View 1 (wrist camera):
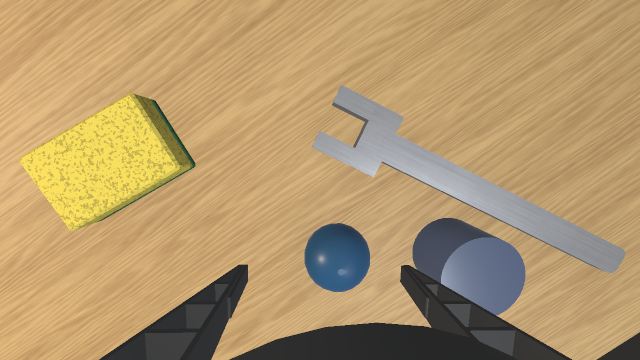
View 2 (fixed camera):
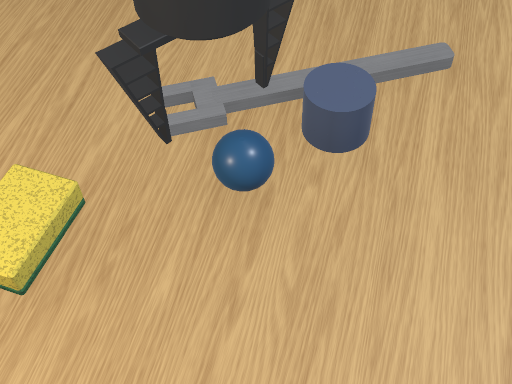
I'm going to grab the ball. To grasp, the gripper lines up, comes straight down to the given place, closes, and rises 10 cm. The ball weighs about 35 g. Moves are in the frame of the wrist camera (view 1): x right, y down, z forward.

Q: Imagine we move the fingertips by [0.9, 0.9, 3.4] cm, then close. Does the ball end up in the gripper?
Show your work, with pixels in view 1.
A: Open fingertips: [276, 268] and [397, 268]
Their height above the table: 4.3 cm
Way in: clear.
The fingers overlap it by 0.5 cm from their tips.
They meet a corner or a slope.
That's too steep for friction to hold.
Answer: No.
